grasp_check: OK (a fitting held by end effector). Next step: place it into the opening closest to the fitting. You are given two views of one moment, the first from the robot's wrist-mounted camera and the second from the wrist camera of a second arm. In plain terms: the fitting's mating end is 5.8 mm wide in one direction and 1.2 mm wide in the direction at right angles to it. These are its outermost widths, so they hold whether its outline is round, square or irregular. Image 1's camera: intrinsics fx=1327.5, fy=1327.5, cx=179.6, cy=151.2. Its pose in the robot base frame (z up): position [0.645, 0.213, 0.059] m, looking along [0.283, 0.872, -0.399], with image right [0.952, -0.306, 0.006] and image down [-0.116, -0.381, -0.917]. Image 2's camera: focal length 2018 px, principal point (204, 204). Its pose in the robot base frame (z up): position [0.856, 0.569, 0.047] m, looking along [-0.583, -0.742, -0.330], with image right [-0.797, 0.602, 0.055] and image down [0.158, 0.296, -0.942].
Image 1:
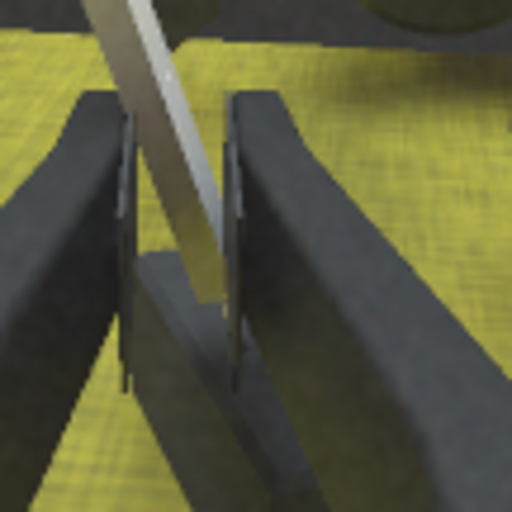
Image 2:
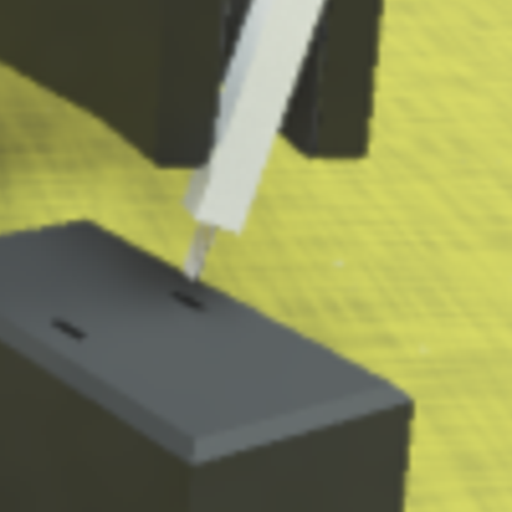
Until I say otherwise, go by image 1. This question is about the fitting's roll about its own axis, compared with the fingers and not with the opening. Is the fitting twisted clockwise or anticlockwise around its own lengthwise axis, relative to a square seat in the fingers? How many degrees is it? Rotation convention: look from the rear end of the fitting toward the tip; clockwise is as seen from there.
Unclear from this view: somewhere between 20 degrees clockwise and 36 degrees anticlockwise. A closer look or another angle would help.

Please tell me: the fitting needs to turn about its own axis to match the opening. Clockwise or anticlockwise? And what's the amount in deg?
Hard to tell from this view: probably between 20 degrees clockwise and 36 degrees anticlockwise. A closer look or another angle would help.

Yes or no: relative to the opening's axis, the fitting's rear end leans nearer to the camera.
yes

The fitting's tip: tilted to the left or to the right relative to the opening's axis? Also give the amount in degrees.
right, 18 degrees

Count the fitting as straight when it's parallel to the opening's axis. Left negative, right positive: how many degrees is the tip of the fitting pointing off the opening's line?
18°

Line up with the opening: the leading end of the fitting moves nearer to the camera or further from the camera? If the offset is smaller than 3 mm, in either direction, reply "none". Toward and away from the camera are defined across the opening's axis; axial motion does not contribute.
none

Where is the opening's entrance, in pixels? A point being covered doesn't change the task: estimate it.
(237, 341)

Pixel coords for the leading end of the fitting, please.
(237, 322)

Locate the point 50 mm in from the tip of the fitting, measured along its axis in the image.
(130, 36)

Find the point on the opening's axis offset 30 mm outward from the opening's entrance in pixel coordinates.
(242, 164)

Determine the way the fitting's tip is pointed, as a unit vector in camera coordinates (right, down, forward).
[0.31, 0.84, 0.44]

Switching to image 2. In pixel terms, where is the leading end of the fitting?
(190, 274)

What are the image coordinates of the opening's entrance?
(188, 301)

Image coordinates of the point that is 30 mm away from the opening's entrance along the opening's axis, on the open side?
(201, 76)

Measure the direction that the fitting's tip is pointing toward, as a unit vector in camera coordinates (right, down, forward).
[-0.33, 0.93, 0.15]

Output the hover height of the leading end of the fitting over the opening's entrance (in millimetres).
3.7 mm

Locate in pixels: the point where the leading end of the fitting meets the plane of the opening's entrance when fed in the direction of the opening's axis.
(189, 300)

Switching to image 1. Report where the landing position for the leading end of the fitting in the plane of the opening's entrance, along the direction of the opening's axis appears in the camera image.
(236, 342)

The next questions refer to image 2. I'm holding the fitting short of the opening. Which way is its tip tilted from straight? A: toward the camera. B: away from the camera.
A

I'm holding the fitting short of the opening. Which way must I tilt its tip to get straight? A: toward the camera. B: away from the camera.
B
